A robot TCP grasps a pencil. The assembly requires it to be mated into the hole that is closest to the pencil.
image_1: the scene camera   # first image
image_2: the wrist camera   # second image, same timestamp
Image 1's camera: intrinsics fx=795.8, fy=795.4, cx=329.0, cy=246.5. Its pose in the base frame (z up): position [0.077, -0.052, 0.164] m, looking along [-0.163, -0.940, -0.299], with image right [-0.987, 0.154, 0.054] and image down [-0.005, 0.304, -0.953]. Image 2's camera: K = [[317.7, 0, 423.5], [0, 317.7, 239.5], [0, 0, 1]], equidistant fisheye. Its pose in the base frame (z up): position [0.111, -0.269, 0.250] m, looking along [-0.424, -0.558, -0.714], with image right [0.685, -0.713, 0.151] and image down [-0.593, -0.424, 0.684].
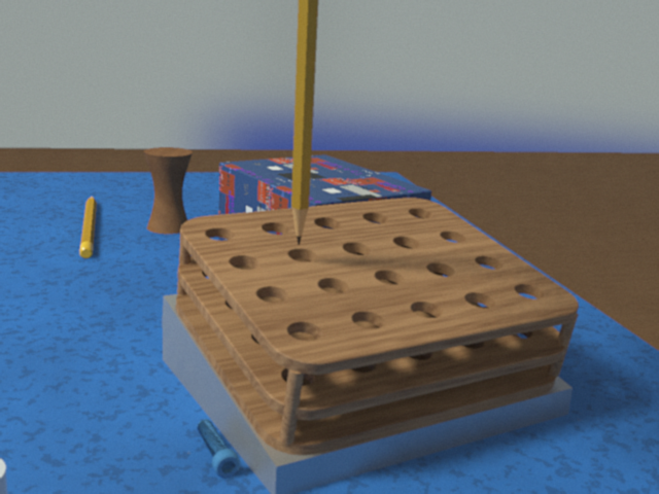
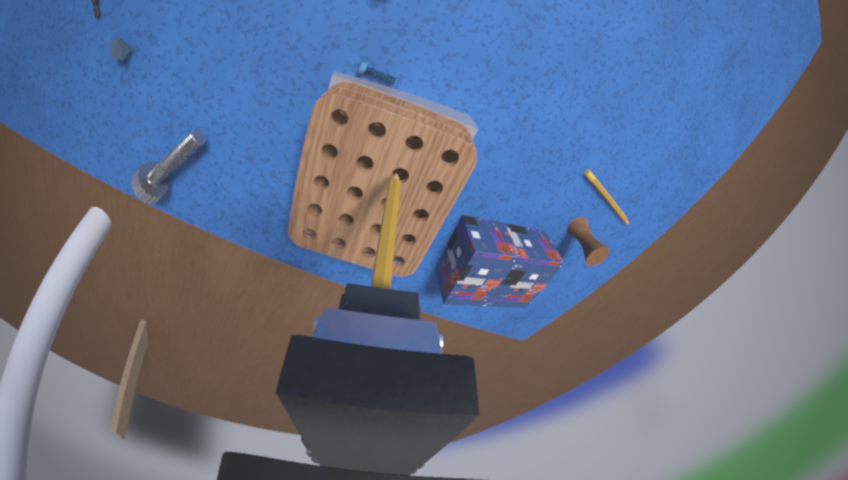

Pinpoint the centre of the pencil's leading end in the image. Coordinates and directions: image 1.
(298, 244)
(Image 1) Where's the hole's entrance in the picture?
(302, 255)
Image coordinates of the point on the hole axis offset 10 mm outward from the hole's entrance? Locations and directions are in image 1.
(305, 233)
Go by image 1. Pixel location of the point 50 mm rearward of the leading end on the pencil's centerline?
(303, 126)
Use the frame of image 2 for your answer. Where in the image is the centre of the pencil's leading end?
(396, 173)
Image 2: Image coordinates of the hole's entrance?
(400, 175)
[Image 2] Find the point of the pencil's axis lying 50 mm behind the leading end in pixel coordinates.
(390, 209)
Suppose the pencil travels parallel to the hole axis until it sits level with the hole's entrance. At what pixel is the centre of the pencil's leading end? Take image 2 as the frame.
(397, 168)
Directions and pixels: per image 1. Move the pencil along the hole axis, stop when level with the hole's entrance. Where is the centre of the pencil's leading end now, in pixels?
(296, 261)
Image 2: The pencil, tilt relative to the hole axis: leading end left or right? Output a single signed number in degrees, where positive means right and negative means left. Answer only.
0
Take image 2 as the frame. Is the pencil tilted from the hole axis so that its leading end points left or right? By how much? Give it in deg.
0 degrees
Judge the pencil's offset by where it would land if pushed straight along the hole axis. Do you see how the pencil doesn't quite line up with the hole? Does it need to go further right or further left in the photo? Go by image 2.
It needs to go further right.
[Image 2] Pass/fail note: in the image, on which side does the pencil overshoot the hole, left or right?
Left
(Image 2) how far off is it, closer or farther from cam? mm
closer, 5.6 mm
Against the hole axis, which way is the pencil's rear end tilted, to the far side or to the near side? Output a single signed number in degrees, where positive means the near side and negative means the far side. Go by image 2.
6
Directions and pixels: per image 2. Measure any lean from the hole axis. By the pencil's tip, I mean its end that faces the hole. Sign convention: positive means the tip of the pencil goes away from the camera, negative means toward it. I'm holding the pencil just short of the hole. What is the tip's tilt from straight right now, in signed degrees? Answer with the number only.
6
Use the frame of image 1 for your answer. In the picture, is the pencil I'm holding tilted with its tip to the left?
No
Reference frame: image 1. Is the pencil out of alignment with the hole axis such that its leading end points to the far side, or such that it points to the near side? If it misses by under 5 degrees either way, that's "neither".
neither
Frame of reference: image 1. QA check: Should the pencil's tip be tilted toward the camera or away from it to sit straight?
The tip should be tilted 4° toward the camera.
